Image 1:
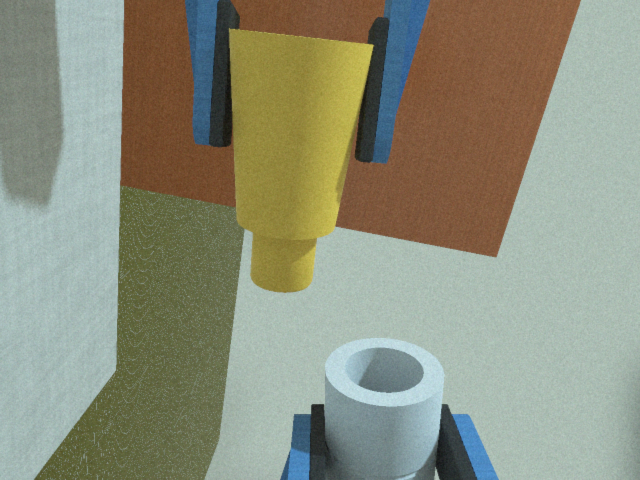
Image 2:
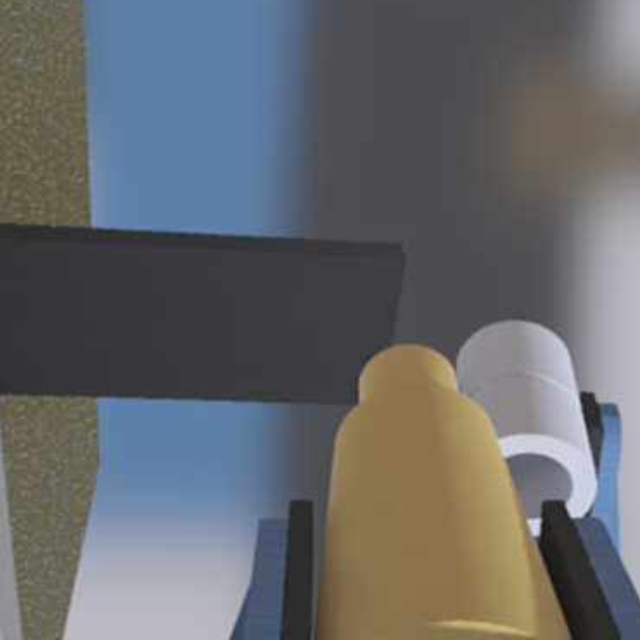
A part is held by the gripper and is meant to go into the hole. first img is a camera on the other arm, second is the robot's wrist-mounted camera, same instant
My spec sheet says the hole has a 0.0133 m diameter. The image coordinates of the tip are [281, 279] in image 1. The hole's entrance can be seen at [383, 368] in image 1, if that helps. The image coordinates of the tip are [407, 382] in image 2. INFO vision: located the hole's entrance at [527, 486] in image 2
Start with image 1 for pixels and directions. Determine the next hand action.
Tilt the part's rear end 6° left, pivoting on its tip. Move the part 19 mm right and 22 mm to the near side. Then guide it straight in.

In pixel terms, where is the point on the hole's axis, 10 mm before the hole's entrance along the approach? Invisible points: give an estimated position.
[386, 316]

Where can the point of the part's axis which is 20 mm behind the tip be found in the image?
[289, 184]

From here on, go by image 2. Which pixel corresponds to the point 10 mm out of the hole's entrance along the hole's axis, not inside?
[534, 538]

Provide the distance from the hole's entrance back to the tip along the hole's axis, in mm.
6

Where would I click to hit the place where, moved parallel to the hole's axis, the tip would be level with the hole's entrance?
[408, 354]

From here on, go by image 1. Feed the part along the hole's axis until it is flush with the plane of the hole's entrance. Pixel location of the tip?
[282, 306]

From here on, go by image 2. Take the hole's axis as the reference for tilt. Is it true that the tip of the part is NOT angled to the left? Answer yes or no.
no
